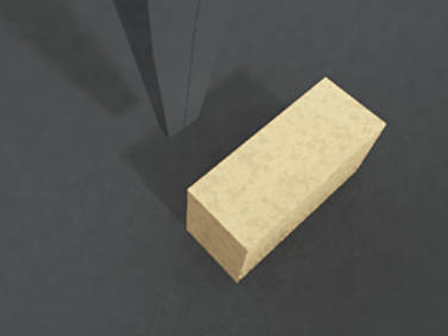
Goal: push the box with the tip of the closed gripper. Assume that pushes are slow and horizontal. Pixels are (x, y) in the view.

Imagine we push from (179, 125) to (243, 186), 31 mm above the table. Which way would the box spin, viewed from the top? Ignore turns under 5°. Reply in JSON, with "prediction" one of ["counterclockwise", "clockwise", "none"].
{"prediction": "counterclockwise"}
